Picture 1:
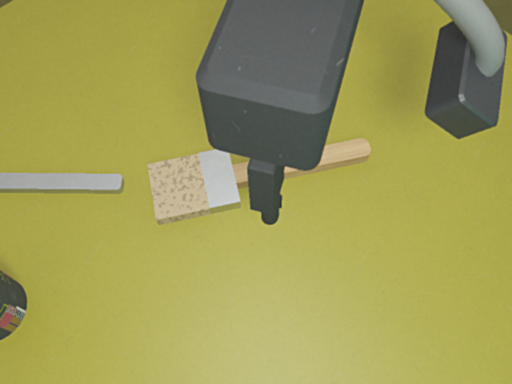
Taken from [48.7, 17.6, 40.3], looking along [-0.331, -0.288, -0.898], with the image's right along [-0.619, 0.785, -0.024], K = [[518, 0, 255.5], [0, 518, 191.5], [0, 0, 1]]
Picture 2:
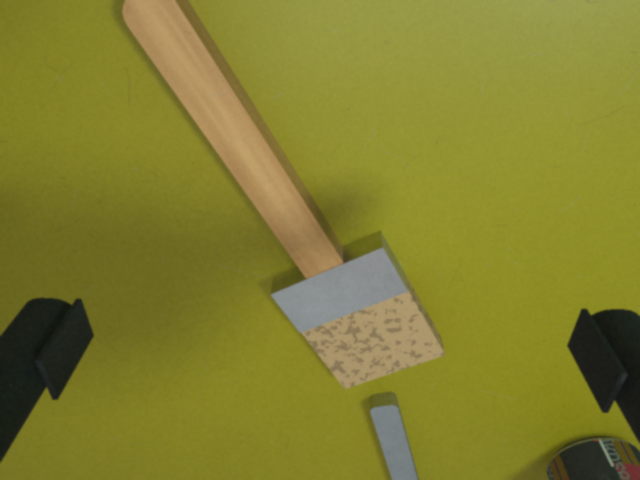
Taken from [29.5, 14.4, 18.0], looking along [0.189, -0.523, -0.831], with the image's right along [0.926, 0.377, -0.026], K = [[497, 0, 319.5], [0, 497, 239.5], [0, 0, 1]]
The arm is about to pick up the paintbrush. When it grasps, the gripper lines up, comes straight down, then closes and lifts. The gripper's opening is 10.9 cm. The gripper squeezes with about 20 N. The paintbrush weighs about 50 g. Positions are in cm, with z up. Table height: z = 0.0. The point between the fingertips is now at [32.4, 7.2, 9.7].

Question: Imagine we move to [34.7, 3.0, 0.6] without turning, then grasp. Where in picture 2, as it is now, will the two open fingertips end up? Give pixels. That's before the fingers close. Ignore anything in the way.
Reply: [217, 253] and [470, 258]

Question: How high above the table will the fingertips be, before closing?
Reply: 0.6 cm

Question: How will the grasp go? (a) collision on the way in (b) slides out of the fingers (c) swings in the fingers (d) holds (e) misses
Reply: d

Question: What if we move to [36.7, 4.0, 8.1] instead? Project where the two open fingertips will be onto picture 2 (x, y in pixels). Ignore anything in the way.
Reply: [238, 393] and [601, 402]
